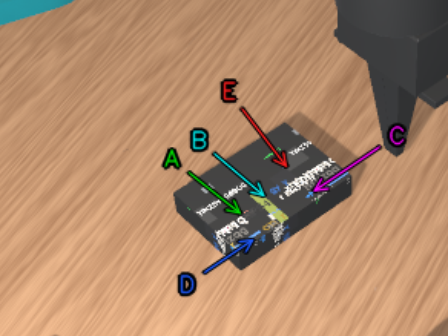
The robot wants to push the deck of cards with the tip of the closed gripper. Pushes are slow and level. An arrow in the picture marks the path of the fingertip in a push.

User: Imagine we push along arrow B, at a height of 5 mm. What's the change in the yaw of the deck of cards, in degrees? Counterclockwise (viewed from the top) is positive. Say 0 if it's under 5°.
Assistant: 0
